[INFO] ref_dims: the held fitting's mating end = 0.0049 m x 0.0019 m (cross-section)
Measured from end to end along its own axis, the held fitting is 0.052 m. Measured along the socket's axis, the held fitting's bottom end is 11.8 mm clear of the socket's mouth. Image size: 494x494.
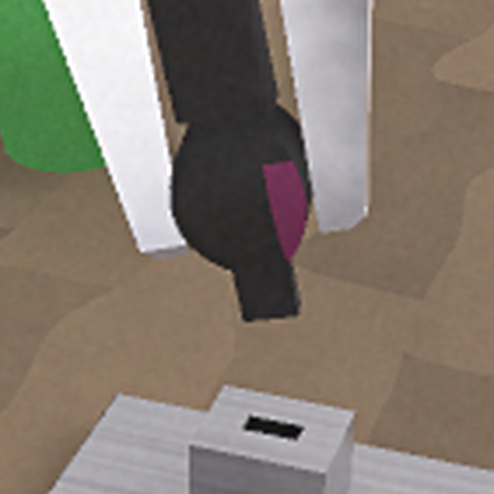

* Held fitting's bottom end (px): (272, 314)
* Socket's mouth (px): (273, 428)
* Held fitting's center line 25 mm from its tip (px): (211, 38)
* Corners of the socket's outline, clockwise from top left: (249, 415), (304, 426), (297, 440), (241, 429)
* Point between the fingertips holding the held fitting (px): (259, 238)
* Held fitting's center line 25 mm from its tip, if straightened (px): (279, 41)
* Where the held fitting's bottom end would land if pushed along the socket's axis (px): (270, 424)
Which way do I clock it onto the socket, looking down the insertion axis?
Clockwise
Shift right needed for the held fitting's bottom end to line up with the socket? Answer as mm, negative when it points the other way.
0.3
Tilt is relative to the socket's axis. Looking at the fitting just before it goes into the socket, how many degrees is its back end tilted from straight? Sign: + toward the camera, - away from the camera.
-4°
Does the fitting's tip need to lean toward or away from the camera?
It needs to lean away from the camera.
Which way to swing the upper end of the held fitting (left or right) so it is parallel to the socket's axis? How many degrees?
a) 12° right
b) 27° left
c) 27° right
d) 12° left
a
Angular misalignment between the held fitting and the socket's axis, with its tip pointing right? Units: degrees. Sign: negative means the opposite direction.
12
